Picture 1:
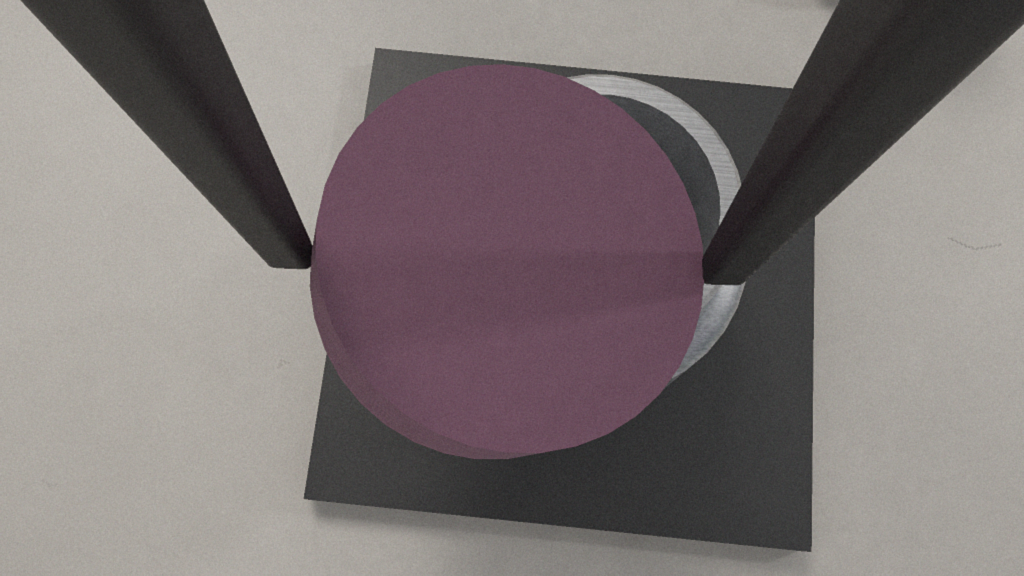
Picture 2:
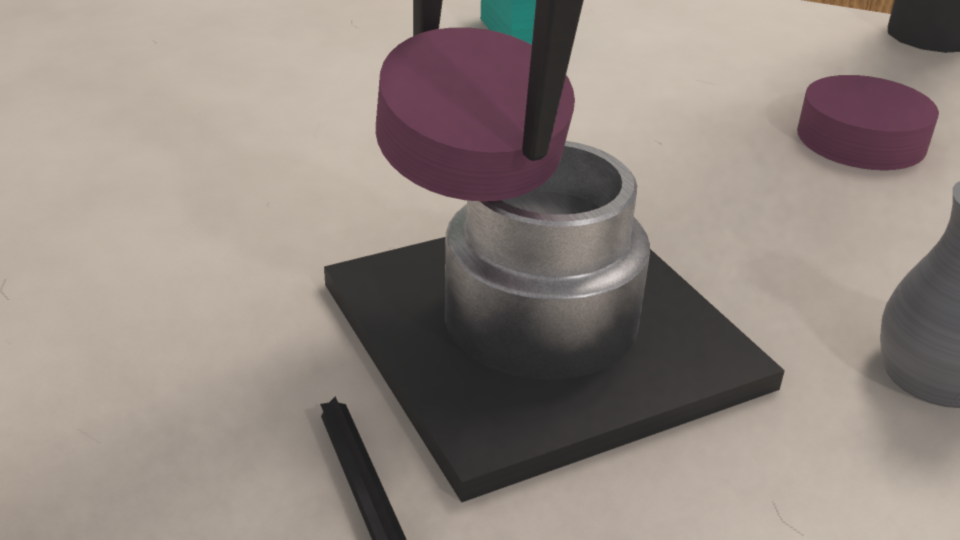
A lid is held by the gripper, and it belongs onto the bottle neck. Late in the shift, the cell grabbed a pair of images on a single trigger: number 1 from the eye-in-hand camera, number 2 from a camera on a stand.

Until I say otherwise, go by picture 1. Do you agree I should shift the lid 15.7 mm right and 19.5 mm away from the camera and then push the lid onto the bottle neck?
Not yet. Swing the lid's rear end 14° left, pivoting on its bottom. Then make that move, and guide it straight on.
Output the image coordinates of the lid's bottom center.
(489, 280)
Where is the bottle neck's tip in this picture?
(602, 201)
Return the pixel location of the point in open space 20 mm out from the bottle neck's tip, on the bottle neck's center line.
(618, 152)
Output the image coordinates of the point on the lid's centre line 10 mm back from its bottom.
(506, 264)
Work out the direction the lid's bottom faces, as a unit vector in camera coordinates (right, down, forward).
[-0.26, 0.23, 0.94]
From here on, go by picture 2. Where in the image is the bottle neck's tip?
(552, 177)
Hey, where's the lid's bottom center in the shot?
(469, 135)
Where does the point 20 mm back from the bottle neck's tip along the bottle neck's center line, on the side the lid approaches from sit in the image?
(557, 114)
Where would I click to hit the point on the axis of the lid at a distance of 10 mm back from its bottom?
(474, 108)
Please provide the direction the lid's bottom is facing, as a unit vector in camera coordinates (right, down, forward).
[-0.14, 0.66, 0.74]
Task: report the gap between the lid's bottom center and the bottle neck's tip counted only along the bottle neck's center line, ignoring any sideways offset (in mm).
9.0 mm
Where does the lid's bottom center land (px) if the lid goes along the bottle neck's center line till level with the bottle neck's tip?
(468, 163)
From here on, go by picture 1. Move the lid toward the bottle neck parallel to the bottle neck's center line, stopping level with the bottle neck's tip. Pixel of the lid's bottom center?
(490, 295)
